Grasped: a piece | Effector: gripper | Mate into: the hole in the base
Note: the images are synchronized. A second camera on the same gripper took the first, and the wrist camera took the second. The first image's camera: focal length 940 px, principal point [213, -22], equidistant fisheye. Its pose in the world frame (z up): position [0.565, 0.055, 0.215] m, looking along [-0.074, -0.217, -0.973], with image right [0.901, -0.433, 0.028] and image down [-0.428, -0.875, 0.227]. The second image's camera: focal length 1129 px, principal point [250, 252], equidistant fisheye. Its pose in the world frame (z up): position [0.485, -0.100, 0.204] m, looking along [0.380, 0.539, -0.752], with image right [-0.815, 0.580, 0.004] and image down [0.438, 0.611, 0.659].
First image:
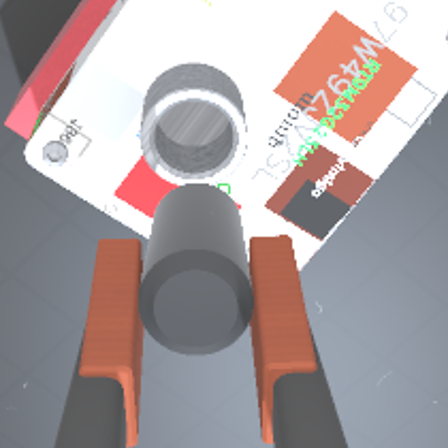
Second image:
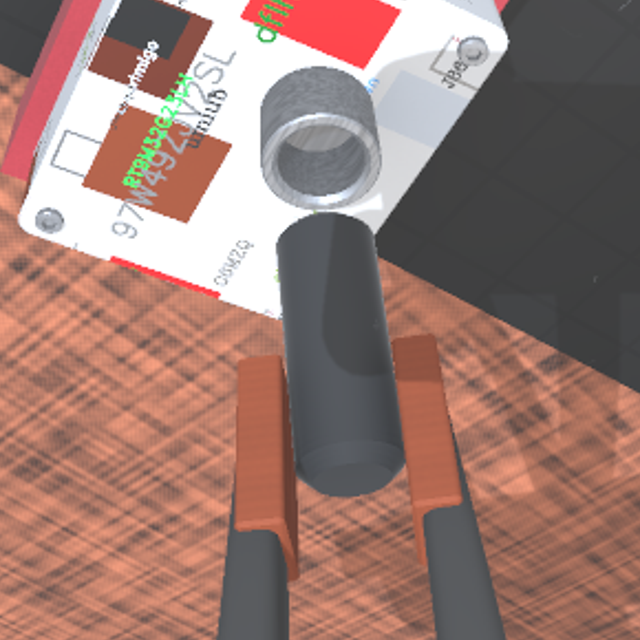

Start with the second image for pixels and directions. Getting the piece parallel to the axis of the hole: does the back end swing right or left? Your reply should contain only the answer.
left
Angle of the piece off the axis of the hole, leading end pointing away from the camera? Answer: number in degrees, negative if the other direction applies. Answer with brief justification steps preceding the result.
If it were straight, the piece would be seen about 40° from end-on
It's seen about 53° from end-on
Its back end leans 53 - 40 = 13° away from the camera, so its leading end points towards the camera
So: -13
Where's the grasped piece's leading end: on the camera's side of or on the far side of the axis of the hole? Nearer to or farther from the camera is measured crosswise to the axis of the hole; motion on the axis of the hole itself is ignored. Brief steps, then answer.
The second image: leading end at [323, 233], hole at [321, 165]
The first image: leading end at [197, 222], hole at [194, 139]
Let g be the gap along the axis, d the offset away from the second image's camera, and s the offset to the right in the second image
s ≈ -0.5 mm
In the second image it looks 9.7 mm out along the axis: 0.6 g + 0.8 d = 9.7
In the first image it looks 13.2 mm out along the axis: 0.39 g - 0.92 d - 0.07 s = 13.2
Solving: g = 22.5 mm, d = -4.8 mm
So: camera's side
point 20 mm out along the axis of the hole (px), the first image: [195, 188]
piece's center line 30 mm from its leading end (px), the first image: [196, 285]
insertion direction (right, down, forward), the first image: [-0.03, -0.23, 0.97]
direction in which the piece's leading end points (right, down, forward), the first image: [-0.01, -0.02, 1.00]
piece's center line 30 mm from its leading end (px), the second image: [345, 418]
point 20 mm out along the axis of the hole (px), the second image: [328, 246]
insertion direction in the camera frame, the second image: [0.00, -0.66, 0.75]
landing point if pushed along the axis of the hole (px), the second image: [316, 141]
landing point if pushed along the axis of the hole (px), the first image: [195, 164]
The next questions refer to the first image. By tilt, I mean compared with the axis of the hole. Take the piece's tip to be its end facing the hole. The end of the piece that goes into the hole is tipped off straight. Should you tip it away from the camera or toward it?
toward
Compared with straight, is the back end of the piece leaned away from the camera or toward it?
Toward the camera
